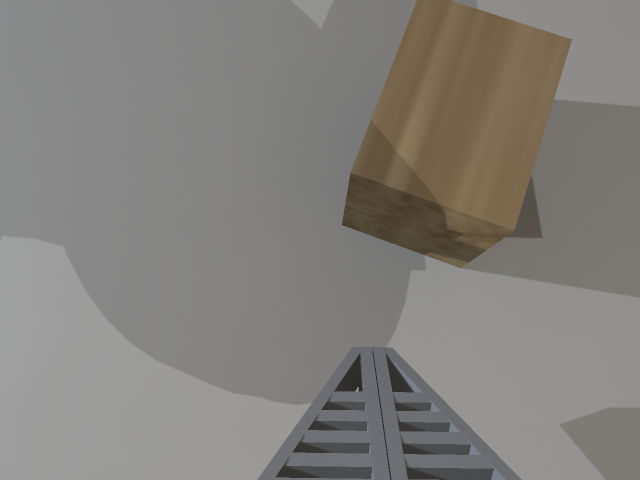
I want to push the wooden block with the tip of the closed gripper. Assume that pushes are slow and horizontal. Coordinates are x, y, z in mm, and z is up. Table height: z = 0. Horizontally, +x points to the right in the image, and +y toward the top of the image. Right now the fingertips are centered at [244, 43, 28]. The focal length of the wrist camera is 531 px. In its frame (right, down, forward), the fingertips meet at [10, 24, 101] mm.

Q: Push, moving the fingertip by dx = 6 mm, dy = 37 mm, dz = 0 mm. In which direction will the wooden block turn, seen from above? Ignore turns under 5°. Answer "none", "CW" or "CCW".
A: CW

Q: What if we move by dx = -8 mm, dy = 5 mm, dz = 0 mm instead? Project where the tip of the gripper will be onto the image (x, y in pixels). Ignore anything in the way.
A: [326, 334]
